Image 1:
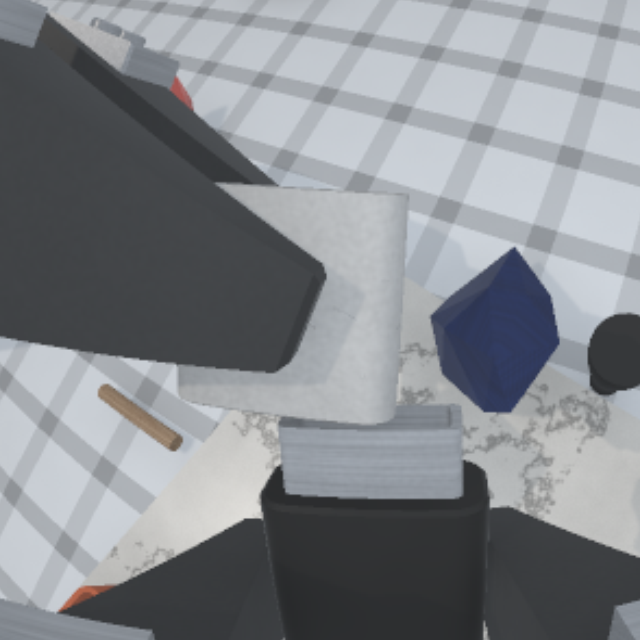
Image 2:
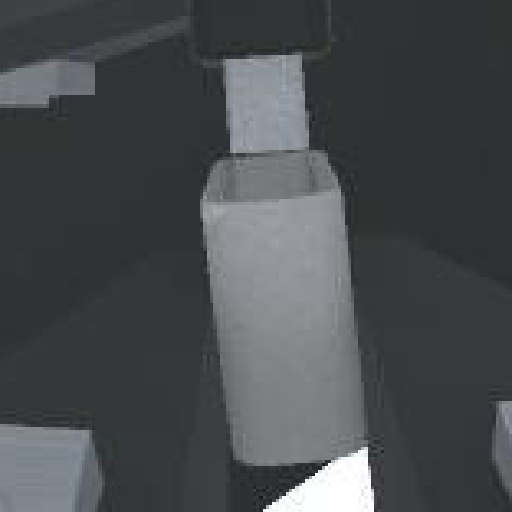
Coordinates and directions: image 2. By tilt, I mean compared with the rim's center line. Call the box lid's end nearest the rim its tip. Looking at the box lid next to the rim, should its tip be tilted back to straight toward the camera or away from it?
Its tip should be tilted back away from the camera.

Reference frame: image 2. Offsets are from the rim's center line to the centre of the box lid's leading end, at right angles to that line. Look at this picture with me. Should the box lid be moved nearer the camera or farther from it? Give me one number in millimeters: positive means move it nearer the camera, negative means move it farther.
-9.4 mm
